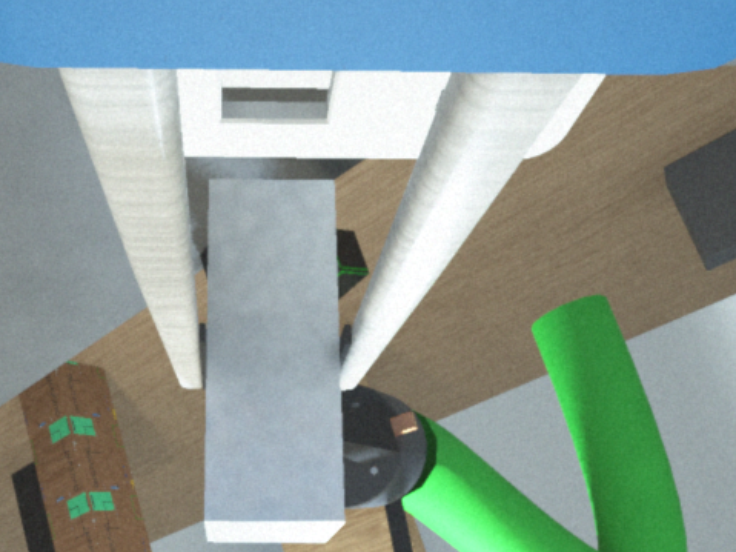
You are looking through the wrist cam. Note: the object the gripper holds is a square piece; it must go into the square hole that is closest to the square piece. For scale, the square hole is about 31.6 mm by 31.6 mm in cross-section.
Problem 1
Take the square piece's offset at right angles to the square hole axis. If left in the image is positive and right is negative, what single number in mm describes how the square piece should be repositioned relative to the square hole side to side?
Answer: -3.0 mm

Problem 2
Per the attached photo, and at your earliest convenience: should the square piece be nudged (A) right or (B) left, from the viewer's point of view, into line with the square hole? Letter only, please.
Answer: A

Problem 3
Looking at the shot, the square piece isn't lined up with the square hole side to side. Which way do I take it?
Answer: Right
